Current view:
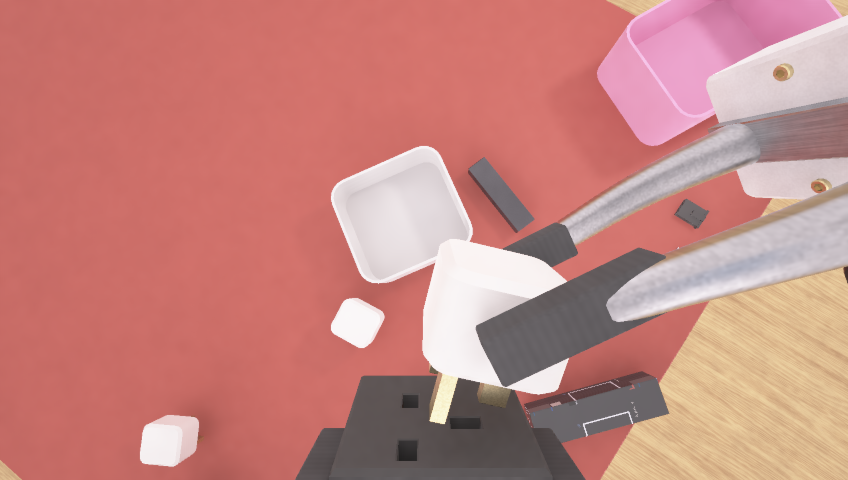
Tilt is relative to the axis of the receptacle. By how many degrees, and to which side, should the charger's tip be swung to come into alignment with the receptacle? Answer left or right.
14 degrees, right

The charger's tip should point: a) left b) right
b

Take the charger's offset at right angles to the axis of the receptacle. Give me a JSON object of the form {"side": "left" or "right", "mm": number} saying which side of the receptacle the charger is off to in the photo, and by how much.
{"side": "right", "mm": 8}

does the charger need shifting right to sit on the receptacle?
no

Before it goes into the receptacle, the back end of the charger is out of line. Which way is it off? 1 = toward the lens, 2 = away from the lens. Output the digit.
1

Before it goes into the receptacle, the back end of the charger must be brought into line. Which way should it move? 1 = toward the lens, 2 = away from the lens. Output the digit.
2

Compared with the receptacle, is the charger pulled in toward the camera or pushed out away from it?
Pushed out

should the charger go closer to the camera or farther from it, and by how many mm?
closer to the camera, 1 mm
